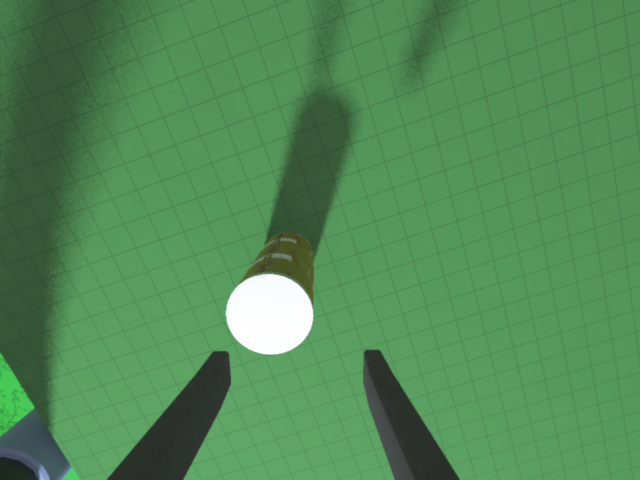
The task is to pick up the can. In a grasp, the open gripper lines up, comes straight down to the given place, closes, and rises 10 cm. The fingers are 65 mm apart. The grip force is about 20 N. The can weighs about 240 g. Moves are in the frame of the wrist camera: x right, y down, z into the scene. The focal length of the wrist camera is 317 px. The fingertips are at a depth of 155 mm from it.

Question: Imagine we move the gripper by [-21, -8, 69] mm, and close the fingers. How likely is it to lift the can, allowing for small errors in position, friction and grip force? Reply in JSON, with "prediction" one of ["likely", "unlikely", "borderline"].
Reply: {"prediction": "likely"}

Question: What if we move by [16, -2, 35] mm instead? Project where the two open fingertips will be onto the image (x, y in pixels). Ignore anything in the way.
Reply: [272, 342] and [381, 341]
